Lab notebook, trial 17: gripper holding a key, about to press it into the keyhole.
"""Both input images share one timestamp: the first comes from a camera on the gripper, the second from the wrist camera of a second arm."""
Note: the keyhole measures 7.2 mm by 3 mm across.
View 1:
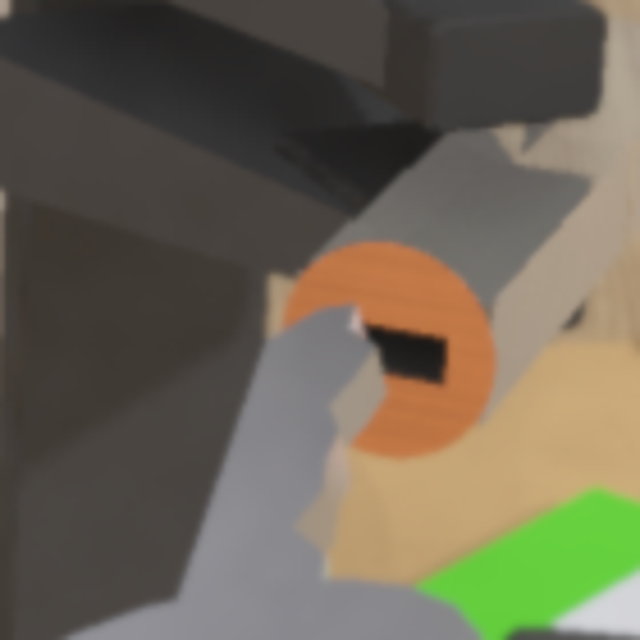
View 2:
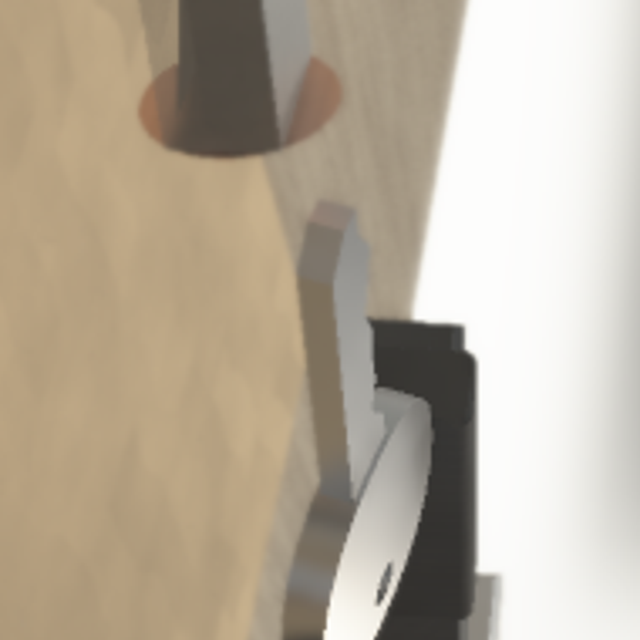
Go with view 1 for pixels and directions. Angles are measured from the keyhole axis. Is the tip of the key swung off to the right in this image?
No.

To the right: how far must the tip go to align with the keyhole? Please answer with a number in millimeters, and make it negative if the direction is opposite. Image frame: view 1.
-0.8

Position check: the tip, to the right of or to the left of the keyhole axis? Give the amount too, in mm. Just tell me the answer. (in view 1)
0.8 mm right

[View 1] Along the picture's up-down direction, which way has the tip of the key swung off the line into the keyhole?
Upward

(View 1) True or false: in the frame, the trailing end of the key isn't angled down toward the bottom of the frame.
False

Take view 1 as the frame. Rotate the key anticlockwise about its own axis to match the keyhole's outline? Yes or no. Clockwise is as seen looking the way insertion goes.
no

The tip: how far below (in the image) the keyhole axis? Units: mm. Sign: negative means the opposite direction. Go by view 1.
-4.9

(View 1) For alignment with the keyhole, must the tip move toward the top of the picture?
no

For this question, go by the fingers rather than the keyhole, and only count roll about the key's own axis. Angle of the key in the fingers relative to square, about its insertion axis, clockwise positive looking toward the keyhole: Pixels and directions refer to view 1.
-15°

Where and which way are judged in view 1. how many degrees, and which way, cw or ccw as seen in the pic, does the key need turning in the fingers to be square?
15° cw
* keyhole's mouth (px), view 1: (387, 350)
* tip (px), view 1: (343, 328)
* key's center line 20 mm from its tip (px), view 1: (290, 507)
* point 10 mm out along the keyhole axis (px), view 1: (327, 414)
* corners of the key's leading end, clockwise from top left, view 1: (319, 308), (356, 302), (367, 348), (329, 354)
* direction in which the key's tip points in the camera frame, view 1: [0.07, -0.27, 0.96]
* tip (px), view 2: (331, 214)
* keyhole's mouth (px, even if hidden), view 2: (241, 99)
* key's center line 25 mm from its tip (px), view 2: (350, 419)
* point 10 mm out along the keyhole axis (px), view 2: (258, 221)
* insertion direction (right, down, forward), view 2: [0.00, -0.82, -0.58]
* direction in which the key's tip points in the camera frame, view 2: [0.05, -0.67, -0.74]
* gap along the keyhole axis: 9.7 mm
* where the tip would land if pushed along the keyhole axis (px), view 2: (318, 96)
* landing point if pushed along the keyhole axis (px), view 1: (400, 270)
